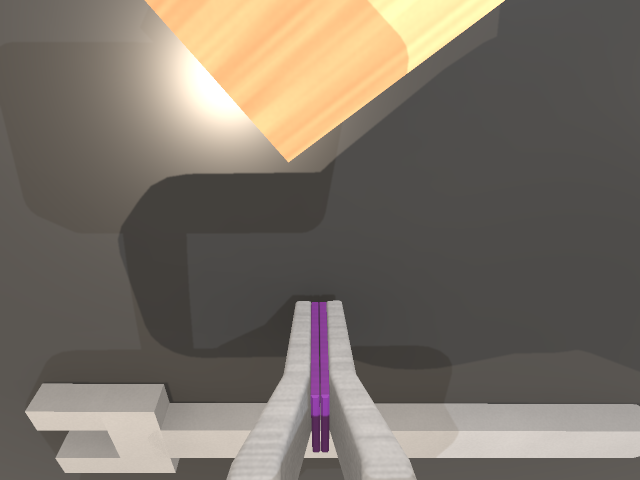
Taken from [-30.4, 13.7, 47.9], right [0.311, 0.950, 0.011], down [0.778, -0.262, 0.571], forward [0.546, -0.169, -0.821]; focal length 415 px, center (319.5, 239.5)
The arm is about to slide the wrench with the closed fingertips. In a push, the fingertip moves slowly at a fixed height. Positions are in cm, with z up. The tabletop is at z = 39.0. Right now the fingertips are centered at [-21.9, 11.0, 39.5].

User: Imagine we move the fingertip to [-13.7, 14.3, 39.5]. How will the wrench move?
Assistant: It slides, and turns clockwise by about 15° (seen from above).

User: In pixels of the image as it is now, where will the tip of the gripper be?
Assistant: [468, 451]

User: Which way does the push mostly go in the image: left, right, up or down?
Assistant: right

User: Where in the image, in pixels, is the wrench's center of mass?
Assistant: [325, 430]

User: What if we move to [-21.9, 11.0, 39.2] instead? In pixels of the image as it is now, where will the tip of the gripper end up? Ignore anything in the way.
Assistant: [319, 322]

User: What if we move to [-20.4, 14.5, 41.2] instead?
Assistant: [466, 384]
